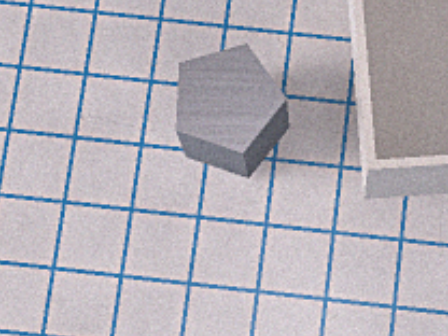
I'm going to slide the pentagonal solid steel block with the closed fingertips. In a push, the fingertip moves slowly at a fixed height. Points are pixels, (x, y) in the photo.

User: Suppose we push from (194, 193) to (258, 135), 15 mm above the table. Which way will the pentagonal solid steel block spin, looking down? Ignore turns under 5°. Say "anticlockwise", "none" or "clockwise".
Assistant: anticlockwise
